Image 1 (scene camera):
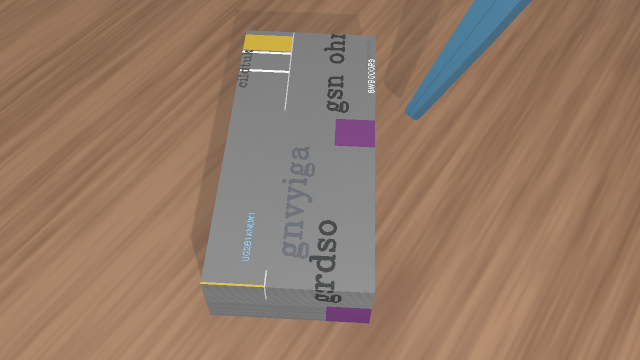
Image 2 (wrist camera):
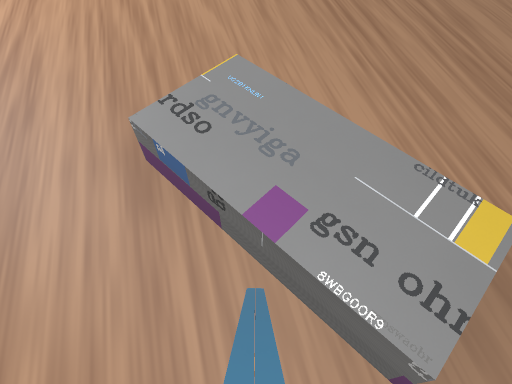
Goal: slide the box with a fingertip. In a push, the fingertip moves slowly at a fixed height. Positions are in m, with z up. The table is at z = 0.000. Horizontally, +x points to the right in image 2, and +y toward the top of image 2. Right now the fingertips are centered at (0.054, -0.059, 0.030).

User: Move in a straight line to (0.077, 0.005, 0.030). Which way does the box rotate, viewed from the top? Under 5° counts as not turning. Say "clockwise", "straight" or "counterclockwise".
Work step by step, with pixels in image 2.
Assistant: The push goes from (255, 297) to (301, 167).
In image 2, it goes mostly up.
The center of mass is at (299, 185). Projected to the push's height, it's at (302, 170).
The push's line passes through the center of mass.
Pushing up, through the center of mass, slides it with almost no turn.
Answer: straight

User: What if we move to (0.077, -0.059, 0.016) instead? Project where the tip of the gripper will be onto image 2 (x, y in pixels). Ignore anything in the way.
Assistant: (309, 307)

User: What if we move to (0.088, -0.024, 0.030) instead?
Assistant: (331, 218)

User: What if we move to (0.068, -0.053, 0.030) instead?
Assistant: (289, 281)

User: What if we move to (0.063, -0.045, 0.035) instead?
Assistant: (277, 257)

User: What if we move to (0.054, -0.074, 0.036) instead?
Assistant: (255, 334)
